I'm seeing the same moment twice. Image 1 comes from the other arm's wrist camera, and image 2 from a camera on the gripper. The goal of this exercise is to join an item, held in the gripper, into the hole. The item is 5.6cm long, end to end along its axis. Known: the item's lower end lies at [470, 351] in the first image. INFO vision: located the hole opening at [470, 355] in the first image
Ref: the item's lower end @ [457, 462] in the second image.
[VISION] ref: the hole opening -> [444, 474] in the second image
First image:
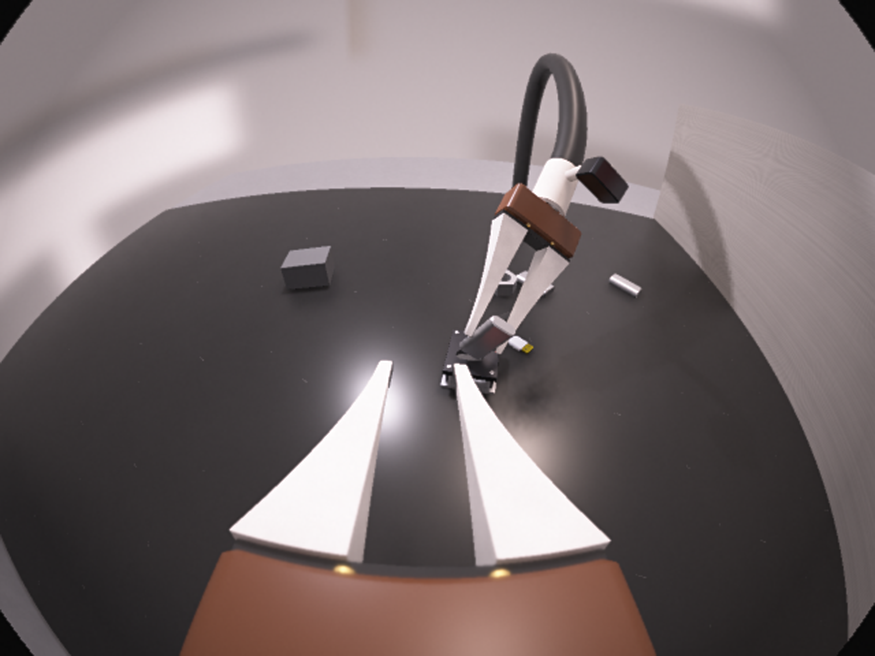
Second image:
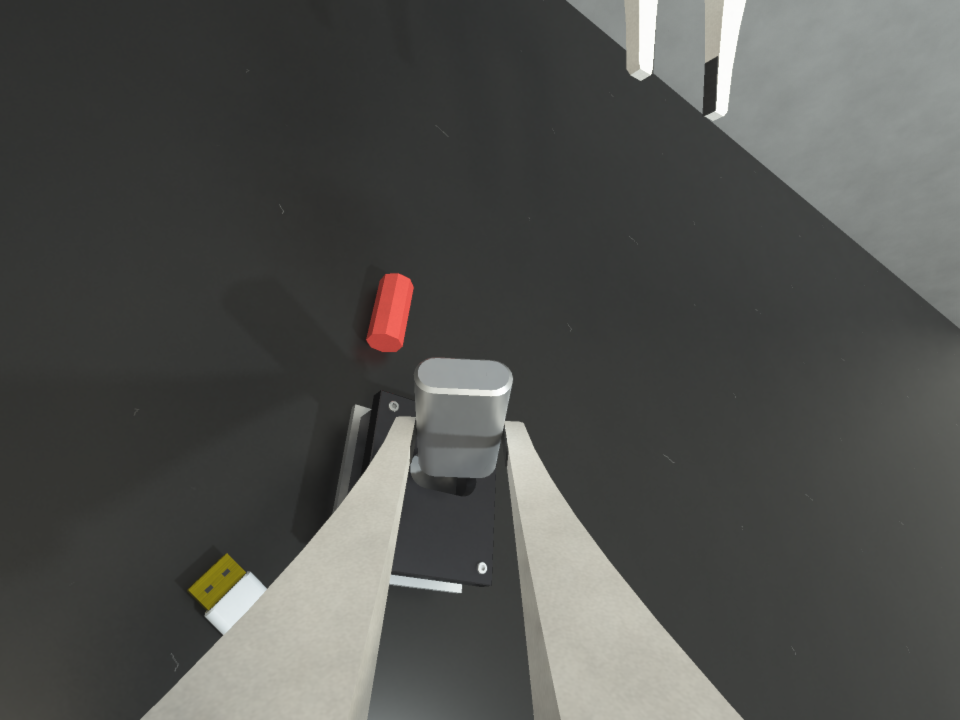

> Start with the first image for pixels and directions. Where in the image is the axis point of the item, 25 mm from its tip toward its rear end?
[484, 340]
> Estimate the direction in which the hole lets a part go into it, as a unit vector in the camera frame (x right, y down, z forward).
[0.00, 0.75, 0.66]
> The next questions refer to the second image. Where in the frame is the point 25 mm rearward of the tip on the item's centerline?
[459, 428]
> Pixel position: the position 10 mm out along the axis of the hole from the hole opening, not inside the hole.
[458, 468]
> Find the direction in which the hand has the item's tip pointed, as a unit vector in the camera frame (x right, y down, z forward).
[-0.07, 0.61, 0.79]
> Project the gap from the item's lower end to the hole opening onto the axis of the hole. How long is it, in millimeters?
8.9 mm
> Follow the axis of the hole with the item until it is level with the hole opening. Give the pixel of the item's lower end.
[444, 467]
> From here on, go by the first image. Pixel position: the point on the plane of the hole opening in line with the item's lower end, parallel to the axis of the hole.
[469, 356]
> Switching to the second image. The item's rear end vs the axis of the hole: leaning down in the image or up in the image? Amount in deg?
23° up
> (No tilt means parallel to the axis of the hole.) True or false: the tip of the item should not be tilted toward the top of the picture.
False
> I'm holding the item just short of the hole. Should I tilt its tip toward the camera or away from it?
Toward the camera.
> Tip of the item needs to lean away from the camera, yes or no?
No
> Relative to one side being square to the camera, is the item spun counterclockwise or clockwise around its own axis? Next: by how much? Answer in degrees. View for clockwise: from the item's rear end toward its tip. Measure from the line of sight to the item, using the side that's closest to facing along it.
2° counterclockwise
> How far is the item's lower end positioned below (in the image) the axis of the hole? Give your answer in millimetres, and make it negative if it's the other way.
-2.2
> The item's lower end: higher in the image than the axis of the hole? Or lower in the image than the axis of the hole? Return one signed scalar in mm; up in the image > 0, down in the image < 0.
2.2
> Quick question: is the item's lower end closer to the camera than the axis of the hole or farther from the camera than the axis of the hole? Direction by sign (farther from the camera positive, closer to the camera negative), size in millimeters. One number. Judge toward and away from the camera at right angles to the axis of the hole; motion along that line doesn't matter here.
1.1
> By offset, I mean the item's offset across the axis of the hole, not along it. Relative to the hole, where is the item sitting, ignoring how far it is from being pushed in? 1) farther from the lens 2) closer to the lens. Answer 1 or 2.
1
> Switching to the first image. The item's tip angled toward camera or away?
away
